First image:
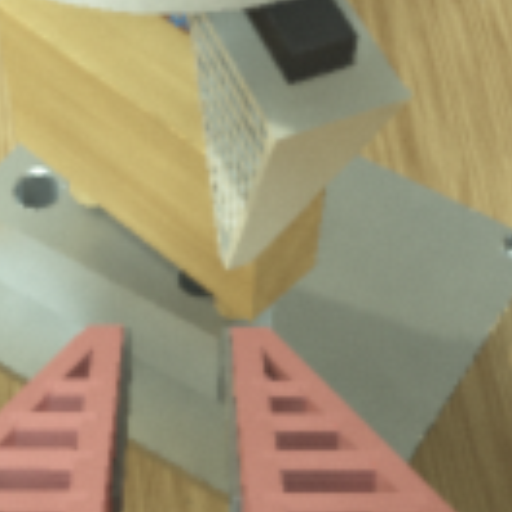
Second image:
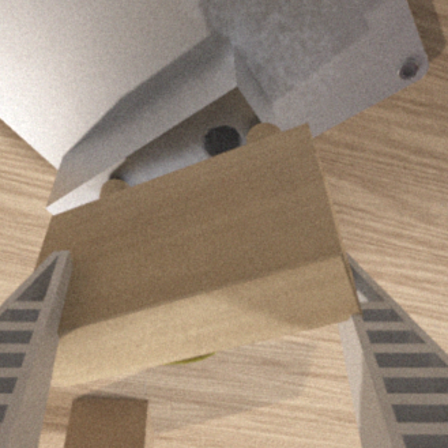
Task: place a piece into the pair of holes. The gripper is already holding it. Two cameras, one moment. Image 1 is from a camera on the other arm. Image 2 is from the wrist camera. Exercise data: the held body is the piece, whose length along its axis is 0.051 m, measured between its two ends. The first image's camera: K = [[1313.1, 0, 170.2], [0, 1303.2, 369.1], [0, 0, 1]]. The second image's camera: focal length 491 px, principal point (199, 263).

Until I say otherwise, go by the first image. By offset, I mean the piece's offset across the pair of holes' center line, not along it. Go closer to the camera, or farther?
Farther.
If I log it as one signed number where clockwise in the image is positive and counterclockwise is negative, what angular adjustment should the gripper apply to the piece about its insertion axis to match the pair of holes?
-11°
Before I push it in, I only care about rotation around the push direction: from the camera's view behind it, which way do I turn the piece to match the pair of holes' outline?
Counterclockwise
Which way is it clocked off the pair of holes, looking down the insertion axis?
Clockwise
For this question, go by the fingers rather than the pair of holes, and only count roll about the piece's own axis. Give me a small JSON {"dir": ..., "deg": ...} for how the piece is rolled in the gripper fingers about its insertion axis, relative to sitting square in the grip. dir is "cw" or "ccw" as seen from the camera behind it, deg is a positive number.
{"dir": "ccw", "deg": 24}
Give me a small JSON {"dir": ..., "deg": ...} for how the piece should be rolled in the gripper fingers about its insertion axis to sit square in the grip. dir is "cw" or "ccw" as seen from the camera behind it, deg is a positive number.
{"dir": "cw", "deg": 24}
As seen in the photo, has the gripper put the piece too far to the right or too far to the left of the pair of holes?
It has put it too far to the right.
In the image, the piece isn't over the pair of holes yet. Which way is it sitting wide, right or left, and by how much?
Right, 8.8 mm
